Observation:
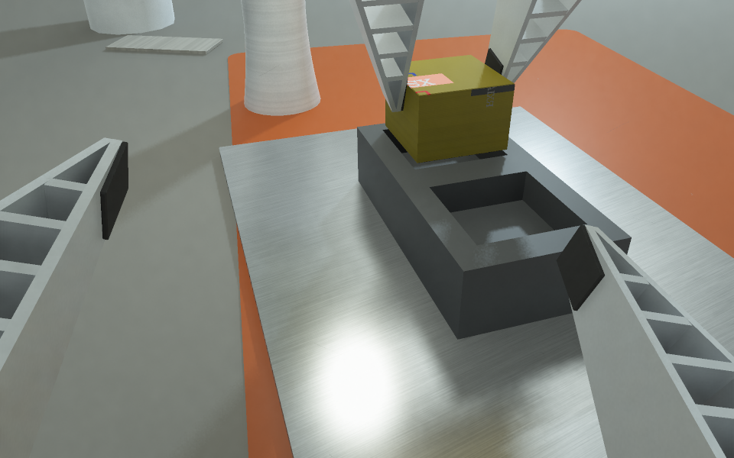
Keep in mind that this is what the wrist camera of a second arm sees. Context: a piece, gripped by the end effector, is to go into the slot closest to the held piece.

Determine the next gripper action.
It's lined up and straight, so guide it straight in.
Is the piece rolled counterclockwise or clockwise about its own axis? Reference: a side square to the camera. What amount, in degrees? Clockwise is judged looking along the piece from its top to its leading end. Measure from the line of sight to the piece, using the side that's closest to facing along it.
counterclockwise, 24°
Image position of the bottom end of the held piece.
[443, 137]
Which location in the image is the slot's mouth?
[442, 141]
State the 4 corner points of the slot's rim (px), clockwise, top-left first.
[382, 129], [465, 118], [507, 155], [414, 169]
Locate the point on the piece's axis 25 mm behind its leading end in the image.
[447, 79]
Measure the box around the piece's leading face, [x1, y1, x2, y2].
[385, 114, 507, 163]
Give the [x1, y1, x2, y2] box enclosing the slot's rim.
[382, 118, 507, 169]
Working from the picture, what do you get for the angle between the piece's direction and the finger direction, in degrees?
17°
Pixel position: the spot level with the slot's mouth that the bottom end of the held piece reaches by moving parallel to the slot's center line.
[443, 141]
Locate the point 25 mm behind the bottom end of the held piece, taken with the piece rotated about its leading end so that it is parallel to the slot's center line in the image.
[446, 79]
